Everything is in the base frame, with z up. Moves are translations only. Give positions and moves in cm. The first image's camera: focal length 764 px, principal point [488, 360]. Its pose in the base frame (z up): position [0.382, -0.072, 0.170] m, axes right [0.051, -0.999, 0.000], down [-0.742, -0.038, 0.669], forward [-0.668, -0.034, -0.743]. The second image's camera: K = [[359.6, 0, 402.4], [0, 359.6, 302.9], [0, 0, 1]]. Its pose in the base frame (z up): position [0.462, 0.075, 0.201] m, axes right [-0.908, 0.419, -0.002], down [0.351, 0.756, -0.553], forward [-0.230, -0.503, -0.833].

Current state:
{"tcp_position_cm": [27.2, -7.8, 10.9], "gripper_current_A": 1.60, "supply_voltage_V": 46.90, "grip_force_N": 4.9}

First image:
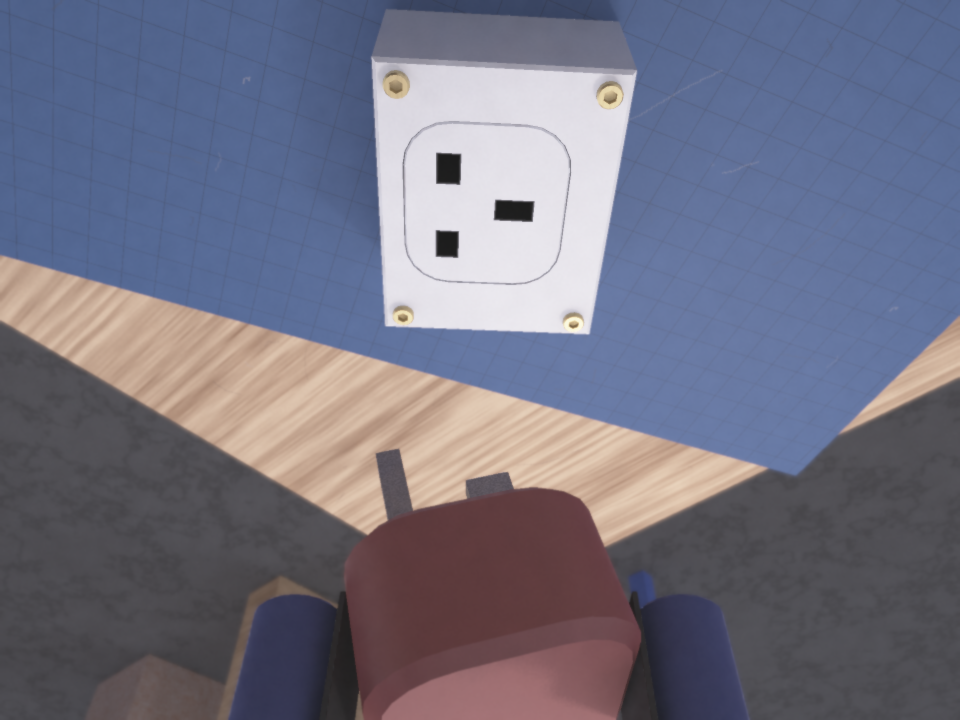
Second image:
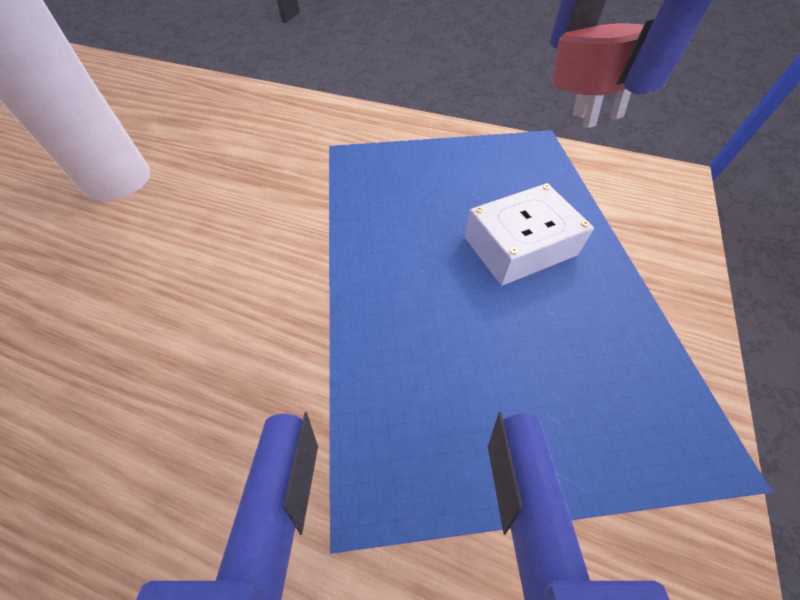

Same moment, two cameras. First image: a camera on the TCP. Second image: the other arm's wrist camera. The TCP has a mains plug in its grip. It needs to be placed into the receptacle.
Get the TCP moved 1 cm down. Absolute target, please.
[27.2, -7.8, 9.9]

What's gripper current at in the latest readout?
1.60 A

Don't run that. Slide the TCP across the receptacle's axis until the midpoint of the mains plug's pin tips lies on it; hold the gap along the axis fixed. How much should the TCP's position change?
[0.8, -0.6, 0.0]
